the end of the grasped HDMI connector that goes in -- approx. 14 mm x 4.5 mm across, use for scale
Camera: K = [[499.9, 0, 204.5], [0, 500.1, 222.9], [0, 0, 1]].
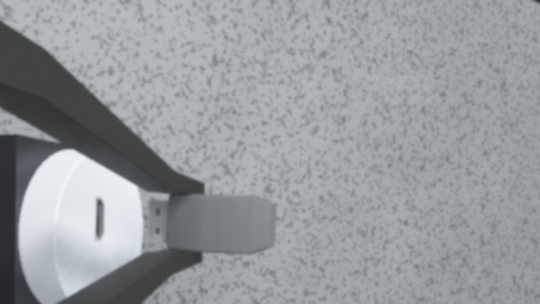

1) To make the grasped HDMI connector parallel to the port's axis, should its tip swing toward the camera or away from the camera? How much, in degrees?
2° toward
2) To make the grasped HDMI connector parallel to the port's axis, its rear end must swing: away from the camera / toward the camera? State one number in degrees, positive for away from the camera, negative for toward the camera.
2
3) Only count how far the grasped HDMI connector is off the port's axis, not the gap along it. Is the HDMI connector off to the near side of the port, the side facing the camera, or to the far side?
near
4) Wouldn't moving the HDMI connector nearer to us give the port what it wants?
No
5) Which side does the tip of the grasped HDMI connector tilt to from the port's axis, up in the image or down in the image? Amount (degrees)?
0°
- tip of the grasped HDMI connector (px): [149, 220]
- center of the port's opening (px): [99, 219]
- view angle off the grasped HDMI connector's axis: 62°
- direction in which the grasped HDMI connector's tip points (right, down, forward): [-0.93, -0.04, 0.37]
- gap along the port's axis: 21.6 mm
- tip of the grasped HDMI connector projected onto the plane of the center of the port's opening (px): [94, 218]
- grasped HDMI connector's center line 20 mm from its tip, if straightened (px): [205, 223]
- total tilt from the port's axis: 2°
